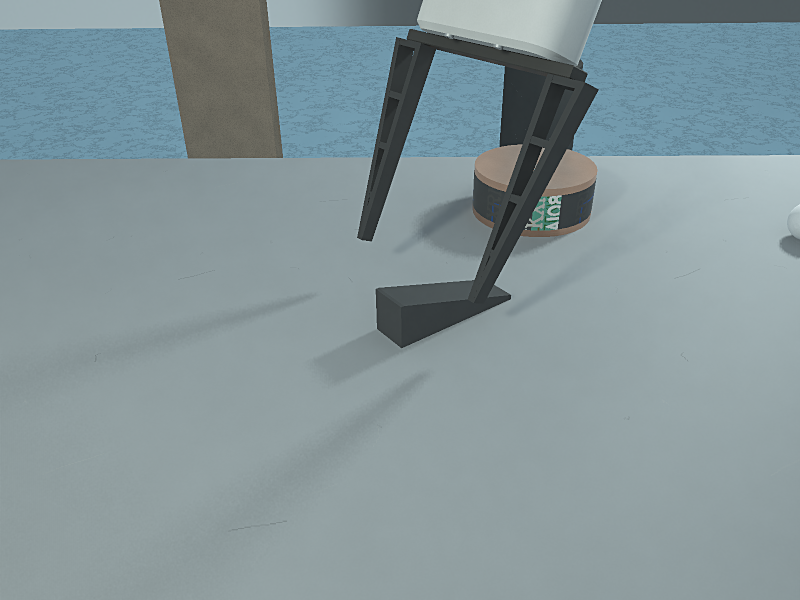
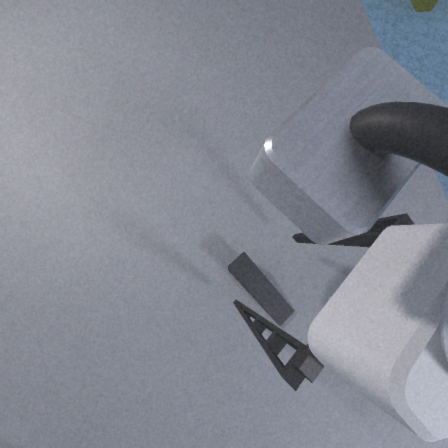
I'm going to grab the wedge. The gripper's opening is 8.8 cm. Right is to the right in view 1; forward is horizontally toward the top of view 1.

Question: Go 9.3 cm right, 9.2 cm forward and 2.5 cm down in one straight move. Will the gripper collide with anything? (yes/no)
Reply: yes
